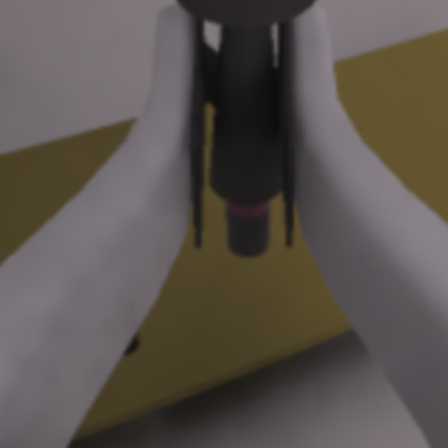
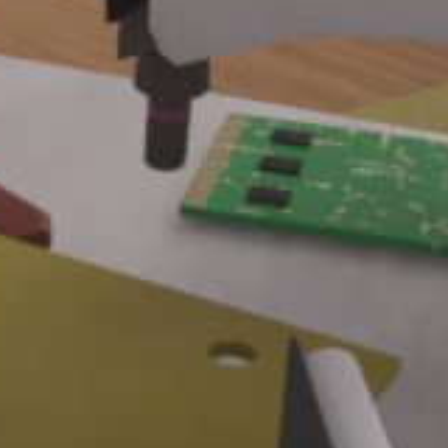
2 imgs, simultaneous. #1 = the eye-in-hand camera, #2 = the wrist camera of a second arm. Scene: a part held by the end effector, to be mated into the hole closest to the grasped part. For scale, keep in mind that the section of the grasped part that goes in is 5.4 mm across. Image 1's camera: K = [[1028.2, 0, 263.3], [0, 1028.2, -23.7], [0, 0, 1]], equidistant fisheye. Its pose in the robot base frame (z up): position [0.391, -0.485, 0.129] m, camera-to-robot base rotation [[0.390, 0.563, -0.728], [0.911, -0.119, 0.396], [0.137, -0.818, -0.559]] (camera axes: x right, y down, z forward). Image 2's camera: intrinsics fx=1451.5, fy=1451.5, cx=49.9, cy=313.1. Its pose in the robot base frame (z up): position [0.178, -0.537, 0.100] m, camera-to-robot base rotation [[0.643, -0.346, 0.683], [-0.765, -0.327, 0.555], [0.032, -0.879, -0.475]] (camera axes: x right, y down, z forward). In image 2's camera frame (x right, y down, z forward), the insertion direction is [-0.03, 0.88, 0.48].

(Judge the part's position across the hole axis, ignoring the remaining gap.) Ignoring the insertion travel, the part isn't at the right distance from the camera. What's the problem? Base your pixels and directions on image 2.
It's too far from the camera.

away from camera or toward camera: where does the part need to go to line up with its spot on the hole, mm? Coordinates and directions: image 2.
toward camera, 11 mm

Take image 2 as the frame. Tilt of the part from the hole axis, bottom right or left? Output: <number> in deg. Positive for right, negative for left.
-1

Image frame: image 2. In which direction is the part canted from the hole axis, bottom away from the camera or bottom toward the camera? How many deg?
9° away

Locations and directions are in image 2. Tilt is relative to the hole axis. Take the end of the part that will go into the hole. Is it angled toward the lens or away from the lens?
Away from the lens
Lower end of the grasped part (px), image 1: (248, 243)
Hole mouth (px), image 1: (118, 338)
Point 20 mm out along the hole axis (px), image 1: (124, 246)
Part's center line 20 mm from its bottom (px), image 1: (247, 118)
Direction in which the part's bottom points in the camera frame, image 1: [0.00, 0.86, 0.50]
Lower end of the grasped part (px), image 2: (164, 160)
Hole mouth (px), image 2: (232, 353)
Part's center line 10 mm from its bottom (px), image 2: (170, 89)
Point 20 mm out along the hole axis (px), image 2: (248, 205)
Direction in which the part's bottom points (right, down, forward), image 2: [-0.03, 0.80, 0.60]
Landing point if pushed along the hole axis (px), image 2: (154, 303)
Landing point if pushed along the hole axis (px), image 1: (230, 335)

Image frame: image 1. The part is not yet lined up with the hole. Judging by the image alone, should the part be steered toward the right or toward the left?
Toward the left

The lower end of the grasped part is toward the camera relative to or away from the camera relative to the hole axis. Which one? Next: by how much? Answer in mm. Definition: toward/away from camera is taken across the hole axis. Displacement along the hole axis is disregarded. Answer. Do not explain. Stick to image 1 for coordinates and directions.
3 mm away

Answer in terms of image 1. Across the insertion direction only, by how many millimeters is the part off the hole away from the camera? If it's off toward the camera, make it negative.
+3 mm
